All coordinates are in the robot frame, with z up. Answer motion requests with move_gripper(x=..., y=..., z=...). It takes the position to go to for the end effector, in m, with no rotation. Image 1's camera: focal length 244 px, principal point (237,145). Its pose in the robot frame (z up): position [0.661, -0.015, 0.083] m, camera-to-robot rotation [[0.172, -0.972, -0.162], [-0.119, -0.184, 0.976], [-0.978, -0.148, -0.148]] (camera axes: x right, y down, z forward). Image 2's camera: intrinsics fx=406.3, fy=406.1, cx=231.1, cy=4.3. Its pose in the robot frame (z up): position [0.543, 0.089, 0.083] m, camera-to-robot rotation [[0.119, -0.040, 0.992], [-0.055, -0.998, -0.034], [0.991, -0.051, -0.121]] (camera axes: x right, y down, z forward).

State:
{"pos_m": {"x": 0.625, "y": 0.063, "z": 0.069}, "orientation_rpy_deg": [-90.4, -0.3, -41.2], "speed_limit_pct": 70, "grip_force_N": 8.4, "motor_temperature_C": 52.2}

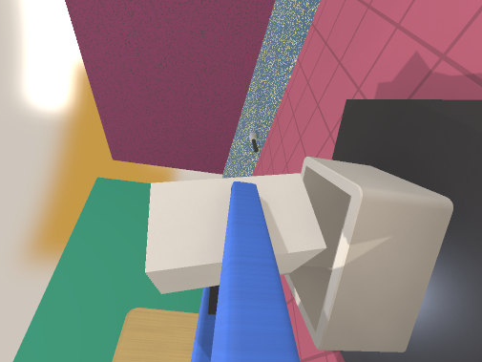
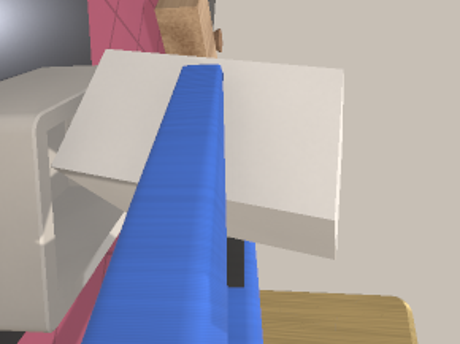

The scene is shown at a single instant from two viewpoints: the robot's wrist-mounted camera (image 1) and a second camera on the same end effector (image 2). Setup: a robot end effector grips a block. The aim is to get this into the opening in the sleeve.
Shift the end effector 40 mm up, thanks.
move_gripper(x=0.625, y=0.063, z=0.109)
